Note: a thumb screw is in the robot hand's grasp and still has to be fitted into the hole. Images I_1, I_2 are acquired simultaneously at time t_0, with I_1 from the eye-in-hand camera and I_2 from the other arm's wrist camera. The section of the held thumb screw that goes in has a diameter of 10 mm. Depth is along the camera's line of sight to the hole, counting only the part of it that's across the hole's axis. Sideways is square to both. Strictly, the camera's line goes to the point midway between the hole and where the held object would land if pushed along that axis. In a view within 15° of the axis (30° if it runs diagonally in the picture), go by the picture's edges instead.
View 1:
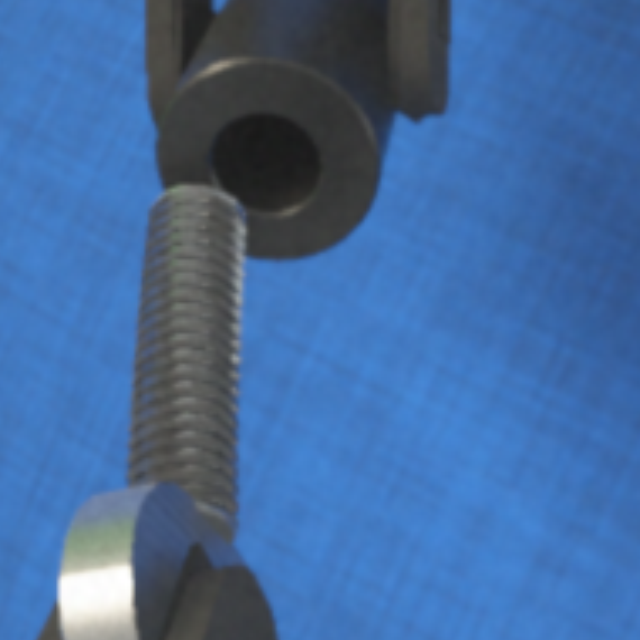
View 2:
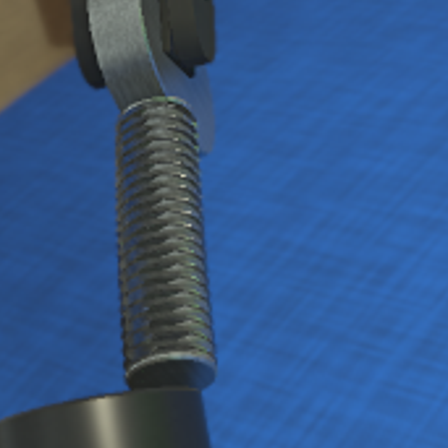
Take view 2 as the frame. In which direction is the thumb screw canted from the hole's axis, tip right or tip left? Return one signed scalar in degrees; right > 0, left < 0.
-4

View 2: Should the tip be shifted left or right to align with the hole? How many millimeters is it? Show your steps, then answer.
Tip at (172, 380), hole at (94, 409)
Gap along the axis ≈ 1.6 mm
Pushed straight in, it lands at (174, 395)
Its miss has a component of 80.8 px right
Scale that way ≈ 9.73 px/mm
Offset = 80.8 / 9.73 = 8.3 mm
=> 8.3 mm left

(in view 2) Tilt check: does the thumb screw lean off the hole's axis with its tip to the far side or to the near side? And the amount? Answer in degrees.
18° to the near side

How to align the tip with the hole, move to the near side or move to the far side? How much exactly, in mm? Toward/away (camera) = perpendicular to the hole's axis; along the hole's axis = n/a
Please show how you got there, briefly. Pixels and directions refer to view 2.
View 2: tip at (172, 380), hole at (94, 409)
View 1: tip at (197, 216), hole at (265, 165)
Let g be the gap along the axis, d the offset away from view 2's camera, and s the offset to the right in view 2
s ≈ 8.3 mm
In view 2 it looks 1.6 mm out along the axis: 0.99 g - 0.11 d = 1.6
In view 1 it looks -4.6 mm across the axis (right is positive): 0.83 d - 0.56 s = -4.6
Solving: g = 1.6 mm, d = 0.1 mm
=> 0.1 mm to the near side
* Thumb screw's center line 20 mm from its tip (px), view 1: (185, 396)
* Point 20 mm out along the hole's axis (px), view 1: (220, 293)
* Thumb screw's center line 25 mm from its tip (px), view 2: (158, 177)
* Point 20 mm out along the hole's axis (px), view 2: (71, 214)
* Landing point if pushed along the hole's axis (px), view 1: (201, 207)
